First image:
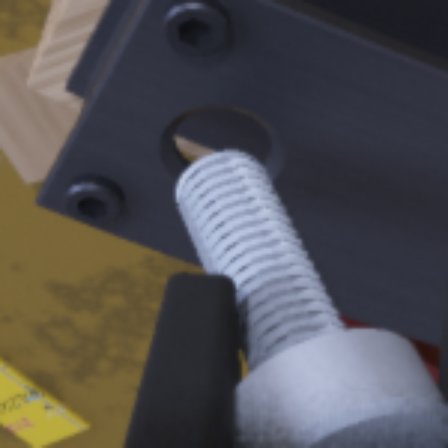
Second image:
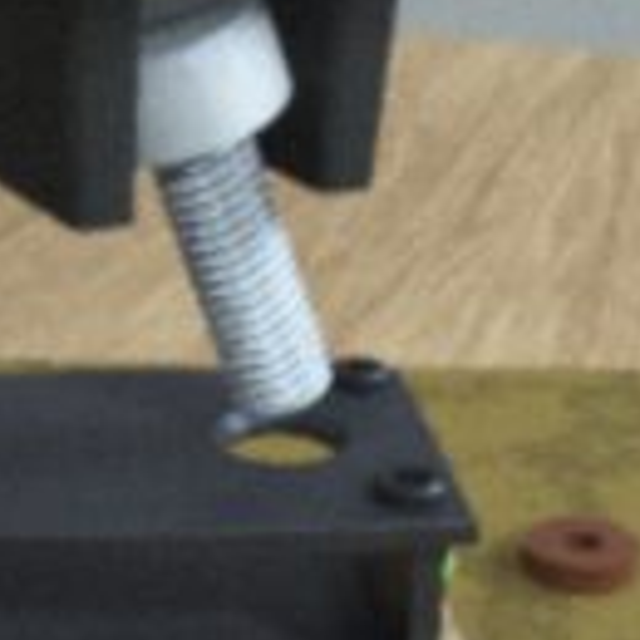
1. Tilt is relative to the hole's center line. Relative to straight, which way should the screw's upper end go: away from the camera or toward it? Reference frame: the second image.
Its upper end should go away from the camera.
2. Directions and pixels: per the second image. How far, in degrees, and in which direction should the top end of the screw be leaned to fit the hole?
17.9° to the right
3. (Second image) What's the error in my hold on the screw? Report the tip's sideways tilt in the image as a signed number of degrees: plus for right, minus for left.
17.9°
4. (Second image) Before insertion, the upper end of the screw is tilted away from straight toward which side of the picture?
Left
